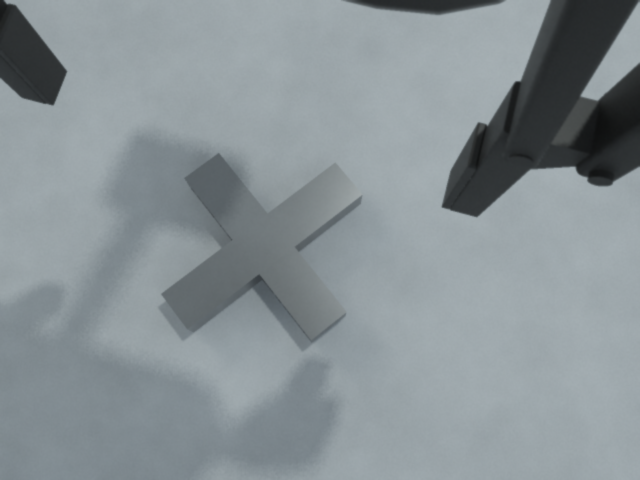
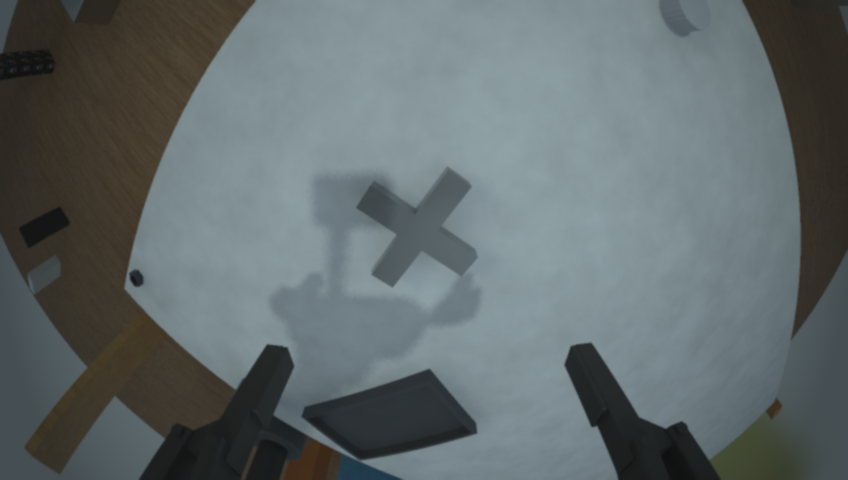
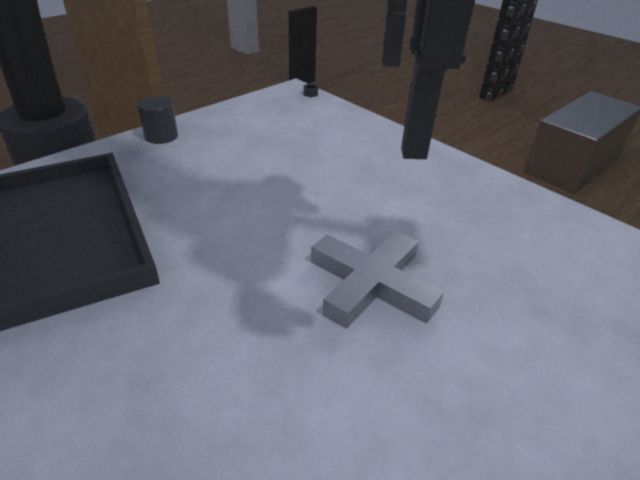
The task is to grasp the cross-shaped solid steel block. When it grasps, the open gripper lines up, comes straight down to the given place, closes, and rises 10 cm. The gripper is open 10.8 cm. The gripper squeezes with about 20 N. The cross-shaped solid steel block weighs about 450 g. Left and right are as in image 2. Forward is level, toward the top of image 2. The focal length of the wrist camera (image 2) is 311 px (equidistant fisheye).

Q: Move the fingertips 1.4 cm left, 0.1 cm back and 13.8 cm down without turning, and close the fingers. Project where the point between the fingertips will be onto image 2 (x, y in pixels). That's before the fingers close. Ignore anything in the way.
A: [410, 229]

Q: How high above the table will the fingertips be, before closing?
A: 0.8 cm

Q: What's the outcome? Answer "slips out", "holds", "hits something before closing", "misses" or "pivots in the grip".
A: holds
